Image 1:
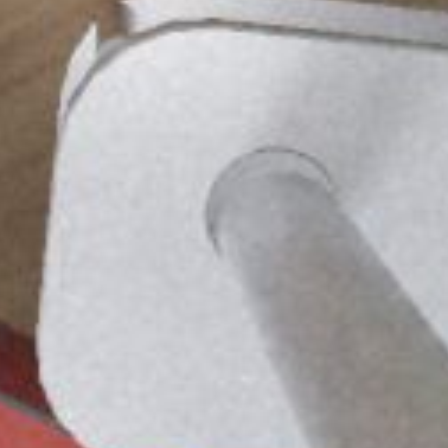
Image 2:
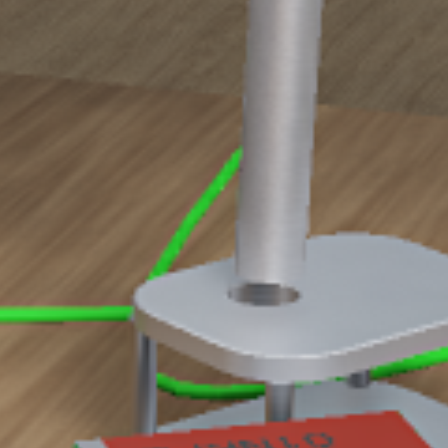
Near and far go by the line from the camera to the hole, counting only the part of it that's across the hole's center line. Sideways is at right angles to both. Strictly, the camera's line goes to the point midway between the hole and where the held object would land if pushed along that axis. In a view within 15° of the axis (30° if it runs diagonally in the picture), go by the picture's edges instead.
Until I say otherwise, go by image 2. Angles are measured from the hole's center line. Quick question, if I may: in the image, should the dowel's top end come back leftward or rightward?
It should come back 2° leftward.
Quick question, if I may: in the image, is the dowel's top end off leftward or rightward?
It is off 2° rightward.
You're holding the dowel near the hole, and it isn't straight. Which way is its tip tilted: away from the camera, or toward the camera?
toward
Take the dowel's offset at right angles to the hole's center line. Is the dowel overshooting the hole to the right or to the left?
right
